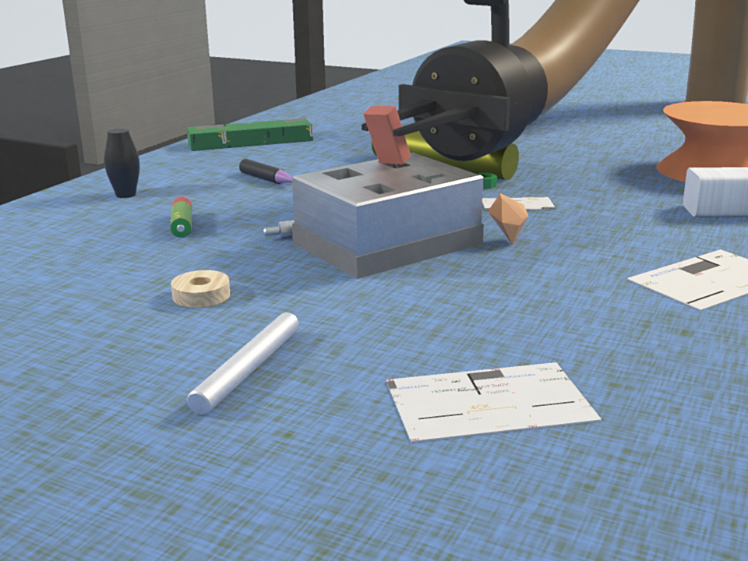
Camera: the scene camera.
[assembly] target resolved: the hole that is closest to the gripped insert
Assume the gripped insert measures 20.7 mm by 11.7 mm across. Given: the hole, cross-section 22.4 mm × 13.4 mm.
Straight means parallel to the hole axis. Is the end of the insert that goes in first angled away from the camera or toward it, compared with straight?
away

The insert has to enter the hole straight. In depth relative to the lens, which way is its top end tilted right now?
Toward the lens

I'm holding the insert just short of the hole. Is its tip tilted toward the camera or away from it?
Away from the camera.

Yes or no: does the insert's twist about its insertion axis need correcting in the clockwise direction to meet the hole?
Yes

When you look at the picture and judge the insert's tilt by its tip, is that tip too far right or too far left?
The tip is too far right.

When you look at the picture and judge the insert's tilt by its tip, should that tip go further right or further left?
The tip should go further left.
